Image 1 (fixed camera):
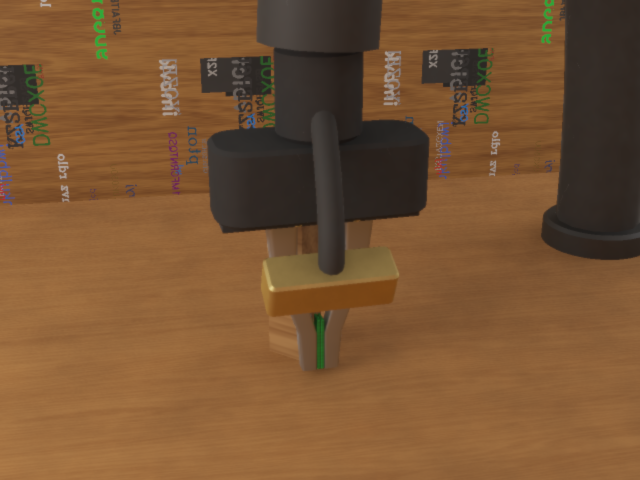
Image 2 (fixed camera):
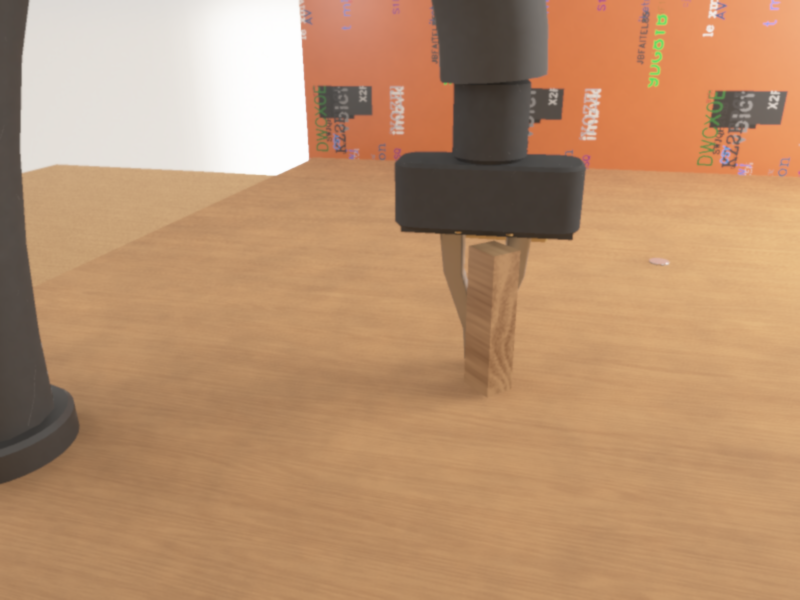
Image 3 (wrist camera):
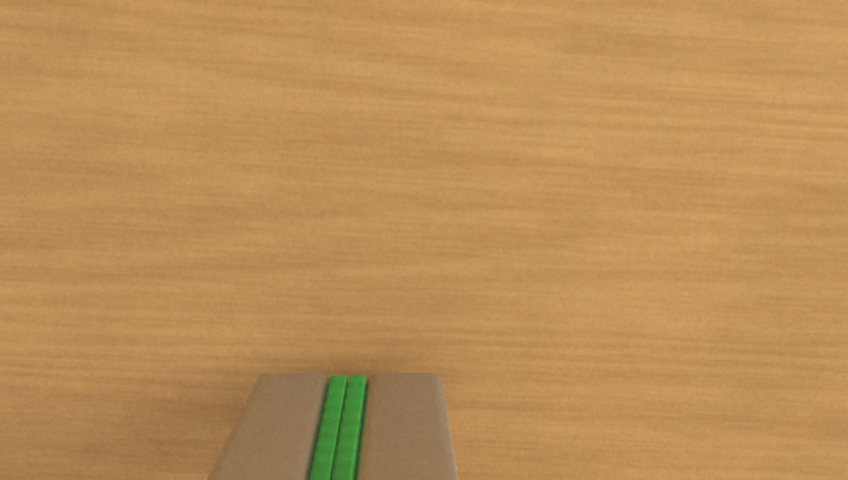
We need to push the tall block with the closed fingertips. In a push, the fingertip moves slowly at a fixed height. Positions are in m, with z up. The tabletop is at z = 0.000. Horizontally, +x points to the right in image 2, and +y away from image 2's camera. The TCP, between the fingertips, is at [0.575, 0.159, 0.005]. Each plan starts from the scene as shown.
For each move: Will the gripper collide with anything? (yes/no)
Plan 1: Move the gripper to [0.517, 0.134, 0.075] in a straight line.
yes
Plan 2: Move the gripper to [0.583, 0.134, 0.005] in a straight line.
yes
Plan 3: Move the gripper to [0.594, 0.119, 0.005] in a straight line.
yes
